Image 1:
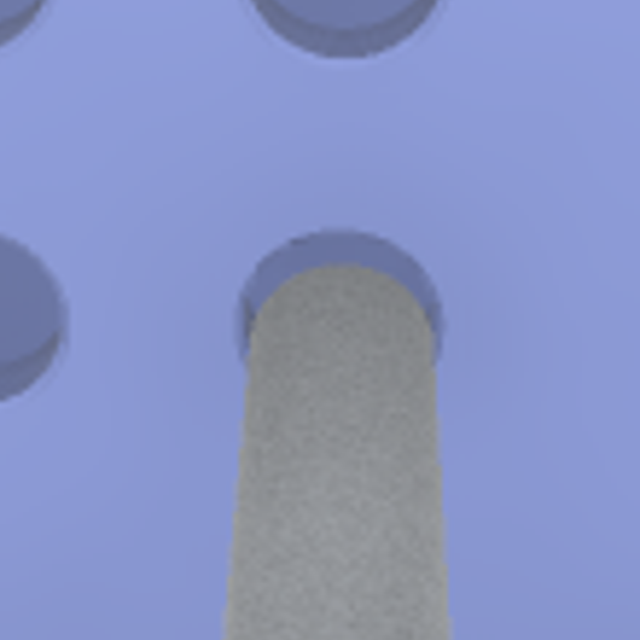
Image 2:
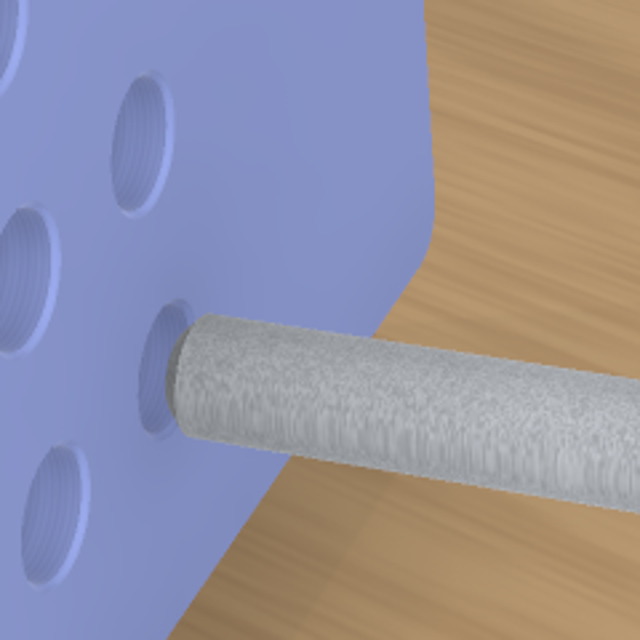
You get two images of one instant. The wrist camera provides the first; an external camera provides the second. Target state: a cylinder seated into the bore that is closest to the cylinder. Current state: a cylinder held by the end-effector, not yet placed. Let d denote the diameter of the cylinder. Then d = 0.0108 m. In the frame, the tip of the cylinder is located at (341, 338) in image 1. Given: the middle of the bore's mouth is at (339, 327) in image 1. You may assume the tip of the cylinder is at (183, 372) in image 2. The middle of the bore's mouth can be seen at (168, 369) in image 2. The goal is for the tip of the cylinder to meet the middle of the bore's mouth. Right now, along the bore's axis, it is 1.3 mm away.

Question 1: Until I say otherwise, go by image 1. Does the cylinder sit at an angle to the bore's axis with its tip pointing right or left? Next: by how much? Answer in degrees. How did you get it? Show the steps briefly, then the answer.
Tip at (341, 338)
30 mm back along its center line: (337, 581)
If it were straight, that would be at (337, 581)
The difference has a component of 0.0 px right
At about 20.43 px/mm, that's 0.0 / 20.43 = 0.0 mm
Its tail end leans asin(0.0 / 30) = 0° that way
Answer: 0 degrees

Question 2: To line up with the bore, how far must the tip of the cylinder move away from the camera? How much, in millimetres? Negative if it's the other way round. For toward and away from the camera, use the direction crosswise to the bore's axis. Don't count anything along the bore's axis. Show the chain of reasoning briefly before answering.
Image 1: tip at (341, 338), bore at (339, 327)
Image 2: tip at (183, 372), bore at (168, 369)
Let g be the gap along the axis, d the offset away from image 1's camera, and s the offset to the right in image 1
s ≈ 0.2 mm
In image 1 it looks 0.7 mm out along the axis: 0.39 g + 0.92 d = 0.7
In image 2 it looks 1.3 mm out along the axis: 0.92 g + 0.23 d + 0.31 s = 1.3
Solving: g = 1.3 mm, d = 0.2 mm
Answer: -0.2

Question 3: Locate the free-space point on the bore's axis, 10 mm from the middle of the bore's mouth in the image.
(338, 397)

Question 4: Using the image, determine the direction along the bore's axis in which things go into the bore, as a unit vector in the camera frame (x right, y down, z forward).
[0.03, -0.53, 0.85]

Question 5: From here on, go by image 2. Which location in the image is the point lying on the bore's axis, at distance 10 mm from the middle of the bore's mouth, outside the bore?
(276, 387)

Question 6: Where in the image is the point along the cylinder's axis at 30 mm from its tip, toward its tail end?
(514, 426)

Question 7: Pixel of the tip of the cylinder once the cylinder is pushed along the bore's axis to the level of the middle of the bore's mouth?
(169, 370)

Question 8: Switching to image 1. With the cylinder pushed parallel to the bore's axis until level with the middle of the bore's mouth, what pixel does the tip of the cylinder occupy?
(341, 329)

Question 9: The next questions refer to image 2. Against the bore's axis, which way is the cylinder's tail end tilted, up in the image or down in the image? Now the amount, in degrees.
0 degrees
